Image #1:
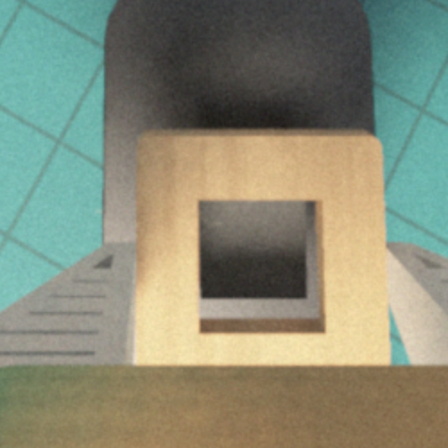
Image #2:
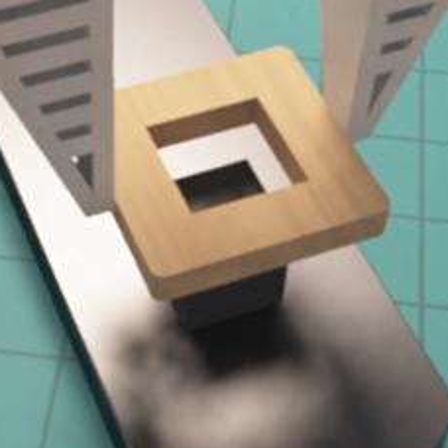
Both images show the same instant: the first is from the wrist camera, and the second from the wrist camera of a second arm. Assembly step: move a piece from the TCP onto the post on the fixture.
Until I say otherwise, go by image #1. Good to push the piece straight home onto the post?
Yes. It's lined up and straight, so guide it straight on.
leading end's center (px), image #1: (256, 253)
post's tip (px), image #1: (253, 242)
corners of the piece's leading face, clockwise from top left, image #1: (137, 129), (372, 129), (381, 383), (136, 383)
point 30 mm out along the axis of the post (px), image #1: (279, 318)
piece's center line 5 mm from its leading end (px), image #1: (260, 264)
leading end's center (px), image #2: (223, 180)
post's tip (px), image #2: (218, 209)
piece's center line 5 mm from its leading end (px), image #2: (225, 156)
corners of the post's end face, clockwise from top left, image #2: (147, 186), (247, 157), (292, 234), (188, 265)
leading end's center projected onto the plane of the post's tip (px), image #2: (221, 211)
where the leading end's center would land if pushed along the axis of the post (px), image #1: (252, 239)
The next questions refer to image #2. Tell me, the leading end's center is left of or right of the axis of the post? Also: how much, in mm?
0 mm
